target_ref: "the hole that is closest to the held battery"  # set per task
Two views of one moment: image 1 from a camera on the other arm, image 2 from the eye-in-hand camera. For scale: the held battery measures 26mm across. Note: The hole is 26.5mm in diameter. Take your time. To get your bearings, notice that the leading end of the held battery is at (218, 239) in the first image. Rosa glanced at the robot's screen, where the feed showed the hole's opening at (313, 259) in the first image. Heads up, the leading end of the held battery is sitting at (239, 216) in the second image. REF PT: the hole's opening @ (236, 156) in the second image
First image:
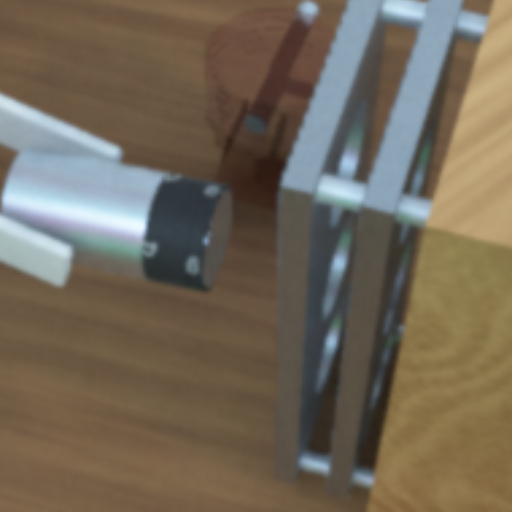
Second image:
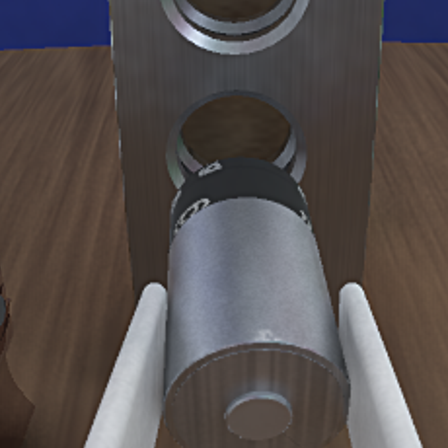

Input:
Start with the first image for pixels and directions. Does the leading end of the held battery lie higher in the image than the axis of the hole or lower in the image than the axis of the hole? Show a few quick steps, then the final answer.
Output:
Tip at (218, 239), hole at (313, 259)
Gap along the axis ≈ 23.3 mm
Pushed straight in, it lands at (313, 264)
Its miss has a component of 4.2 px down in the image
Scale that way ≈ 4.32 px/mm
Offset = 4.2 / 4.32 = 1.0 mm
So: Lower
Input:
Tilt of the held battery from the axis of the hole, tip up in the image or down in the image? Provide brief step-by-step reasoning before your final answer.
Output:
Tip at (218, 239)
50 mm back along its center line: (21, 198)
If it were straight, that would be at (23, 188)
The difference has a component of 9.6 px down in the image
At about 4.13 px/mm, that's 9.6 / 4.13 = 2.3 mm
Its rear end leans asin(2.3 / 50) = 3° that way, so its tip points up in the image
So: Up
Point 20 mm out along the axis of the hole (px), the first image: (231, 238)
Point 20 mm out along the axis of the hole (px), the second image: (237, 201)
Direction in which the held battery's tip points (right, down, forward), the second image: [-0.07, -0.49, 0.87]
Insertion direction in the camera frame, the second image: [-0.03, -0.46, 0.89]
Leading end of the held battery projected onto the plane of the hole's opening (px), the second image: (237, 162)
